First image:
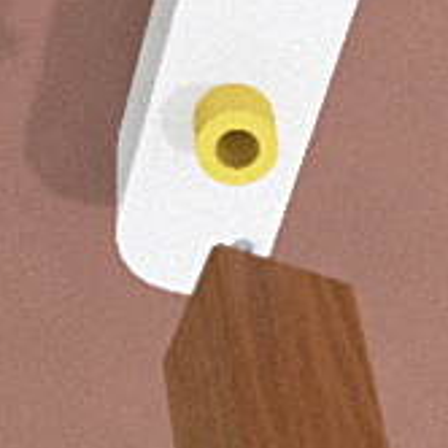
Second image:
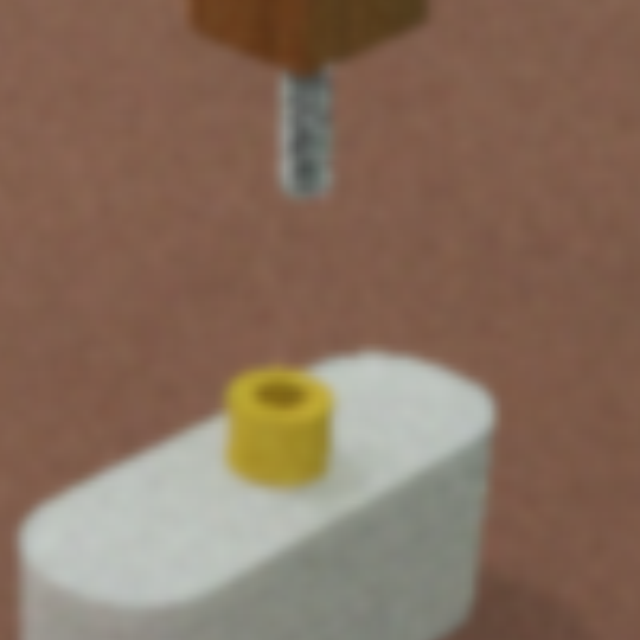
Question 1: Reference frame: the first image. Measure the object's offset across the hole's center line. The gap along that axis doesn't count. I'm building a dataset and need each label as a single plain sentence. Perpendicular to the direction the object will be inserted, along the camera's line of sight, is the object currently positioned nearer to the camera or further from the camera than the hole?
It is positioned further from the camera.
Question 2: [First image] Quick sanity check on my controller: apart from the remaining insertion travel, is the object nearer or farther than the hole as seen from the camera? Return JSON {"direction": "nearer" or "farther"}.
{"direction": "farther"}
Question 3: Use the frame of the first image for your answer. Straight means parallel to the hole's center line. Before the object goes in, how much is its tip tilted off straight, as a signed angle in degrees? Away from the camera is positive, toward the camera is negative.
+6°
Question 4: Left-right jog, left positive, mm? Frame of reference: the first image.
-0.9 mm
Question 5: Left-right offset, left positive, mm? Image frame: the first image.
0.9 mm
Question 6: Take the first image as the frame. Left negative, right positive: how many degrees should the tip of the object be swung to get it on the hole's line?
2°
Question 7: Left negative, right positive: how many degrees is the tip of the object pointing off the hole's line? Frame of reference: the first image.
-2°
